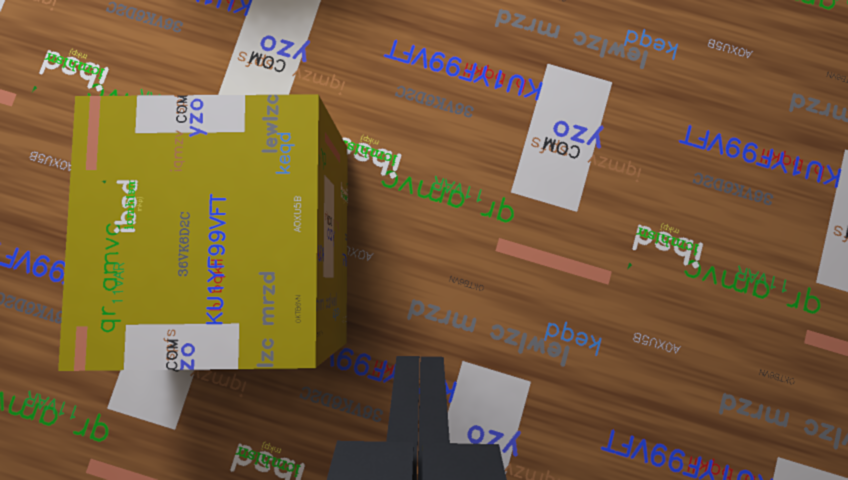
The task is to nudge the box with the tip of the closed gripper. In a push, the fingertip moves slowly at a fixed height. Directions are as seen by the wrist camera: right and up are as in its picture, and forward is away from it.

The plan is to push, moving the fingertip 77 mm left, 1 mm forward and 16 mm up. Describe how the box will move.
It slides, and turns clockwise by about 30° (seen from above).

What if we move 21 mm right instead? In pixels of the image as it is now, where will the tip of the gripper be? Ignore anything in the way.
(480, 384)

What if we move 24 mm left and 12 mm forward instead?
(354, 374)

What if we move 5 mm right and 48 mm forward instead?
(430, 350)
